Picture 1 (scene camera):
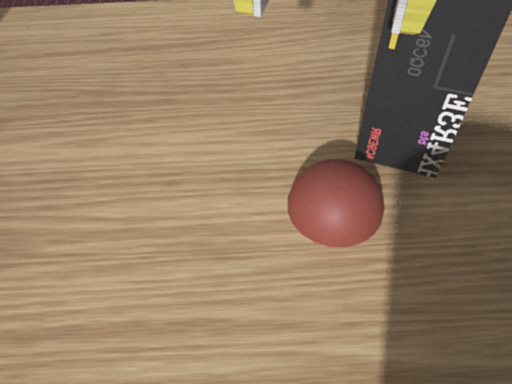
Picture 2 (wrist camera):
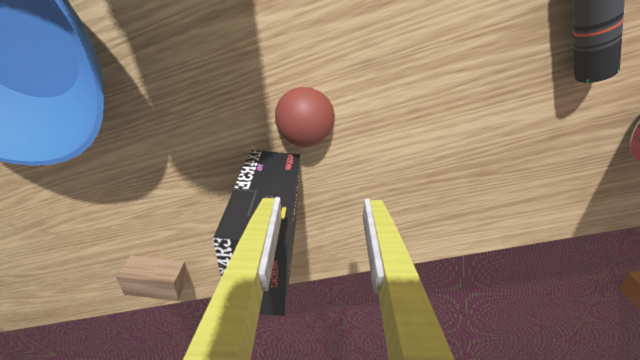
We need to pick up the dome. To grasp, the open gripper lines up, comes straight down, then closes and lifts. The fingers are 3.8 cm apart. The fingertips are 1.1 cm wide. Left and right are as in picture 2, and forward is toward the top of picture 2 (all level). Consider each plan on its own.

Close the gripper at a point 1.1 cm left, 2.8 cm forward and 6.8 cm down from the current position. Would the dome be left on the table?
Yes.

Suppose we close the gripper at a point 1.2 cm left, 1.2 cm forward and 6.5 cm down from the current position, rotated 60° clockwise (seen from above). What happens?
It slips out of the fingers as they lift.
